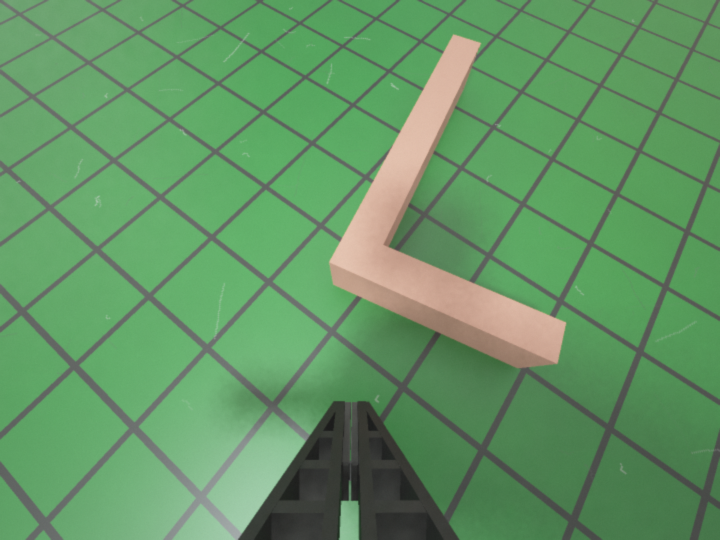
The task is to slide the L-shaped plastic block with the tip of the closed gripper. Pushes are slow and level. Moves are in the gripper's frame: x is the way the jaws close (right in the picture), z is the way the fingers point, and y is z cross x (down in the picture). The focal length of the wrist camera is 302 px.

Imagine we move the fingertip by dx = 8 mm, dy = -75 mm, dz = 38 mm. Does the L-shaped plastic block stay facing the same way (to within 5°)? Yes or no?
No

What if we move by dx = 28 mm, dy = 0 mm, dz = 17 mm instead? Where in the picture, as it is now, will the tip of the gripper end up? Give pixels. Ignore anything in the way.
(425, 390)

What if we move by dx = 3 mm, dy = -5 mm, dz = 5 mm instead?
(360, 392)

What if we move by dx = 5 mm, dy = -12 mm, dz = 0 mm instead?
(367, 380)
